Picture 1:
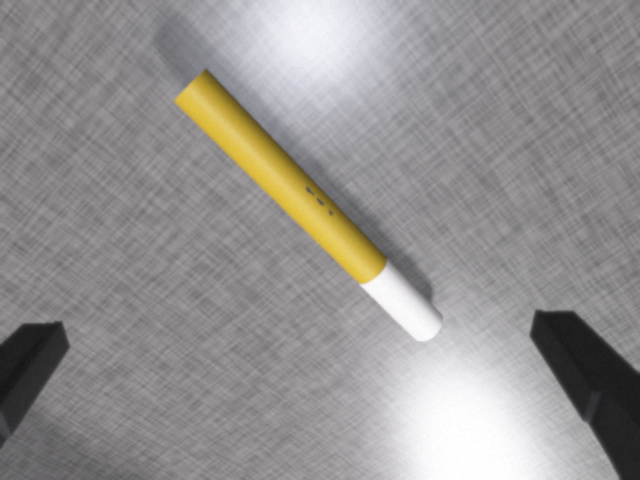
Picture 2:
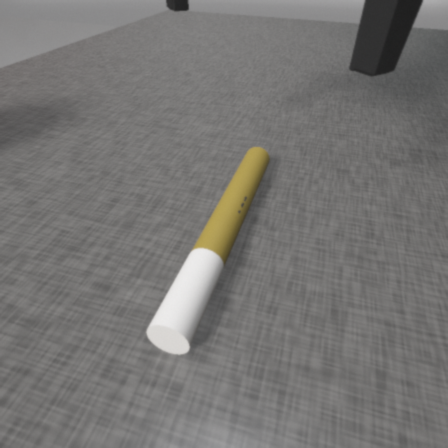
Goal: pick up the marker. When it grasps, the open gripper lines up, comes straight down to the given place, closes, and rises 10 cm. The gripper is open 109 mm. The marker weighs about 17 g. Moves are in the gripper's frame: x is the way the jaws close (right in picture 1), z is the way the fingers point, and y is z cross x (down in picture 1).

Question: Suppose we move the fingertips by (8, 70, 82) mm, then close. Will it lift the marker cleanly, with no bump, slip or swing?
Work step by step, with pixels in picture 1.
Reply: Open fingertips: (204, 342) and (445, 337)
Their height above the table: 9 mm
Way in: clear.
The fingers overlap it by 7 mm from their tips.
They only catch its edge, so the first finger pushes it aside.
Answer: No
